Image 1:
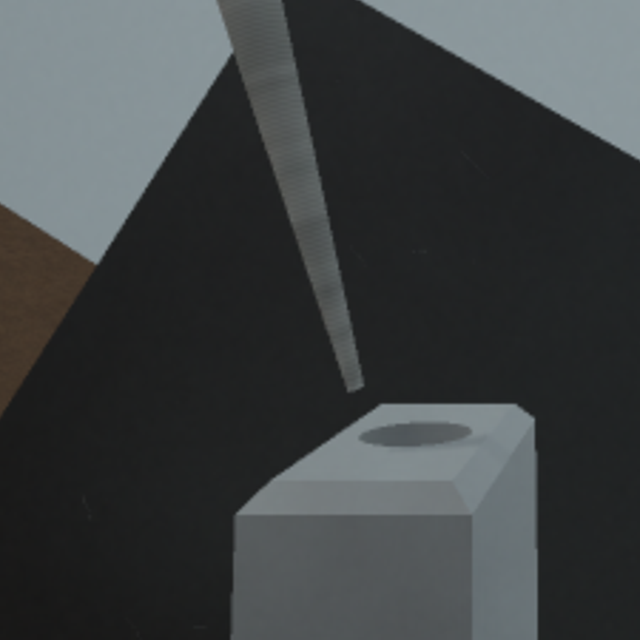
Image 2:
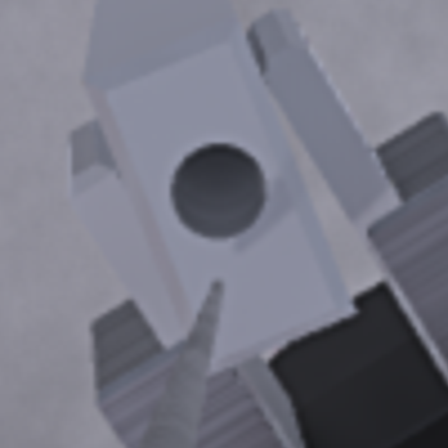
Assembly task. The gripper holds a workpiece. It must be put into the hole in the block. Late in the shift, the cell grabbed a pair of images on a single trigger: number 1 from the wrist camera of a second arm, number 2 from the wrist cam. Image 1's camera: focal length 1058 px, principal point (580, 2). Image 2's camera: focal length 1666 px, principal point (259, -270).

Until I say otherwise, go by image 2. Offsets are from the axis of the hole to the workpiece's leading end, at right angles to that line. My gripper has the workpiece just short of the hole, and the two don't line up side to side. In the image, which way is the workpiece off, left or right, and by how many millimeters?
Left, 2 mm

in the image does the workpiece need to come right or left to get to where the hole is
right

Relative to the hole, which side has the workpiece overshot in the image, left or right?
Left

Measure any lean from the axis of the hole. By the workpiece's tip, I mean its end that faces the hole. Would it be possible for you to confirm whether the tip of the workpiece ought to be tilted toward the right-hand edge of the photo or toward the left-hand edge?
It ought to be tilted toward the left-hand edge.

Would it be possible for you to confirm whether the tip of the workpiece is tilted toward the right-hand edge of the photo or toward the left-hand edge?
It is tilted toward the right-hand edge.

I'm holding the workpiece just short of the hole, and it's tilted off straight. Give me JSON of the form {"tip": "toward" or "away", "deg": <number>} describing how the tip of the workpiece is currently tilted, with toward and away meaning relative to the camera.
{"tip": "toward", "deg": 9}

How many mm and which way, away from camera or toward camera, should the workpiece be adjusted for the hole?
9 mm toward the camera.

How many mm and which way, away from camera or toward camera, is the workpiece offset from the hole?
9 mm away from the camera.

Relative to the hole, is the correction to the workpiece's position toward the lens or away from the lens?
Toward the lens
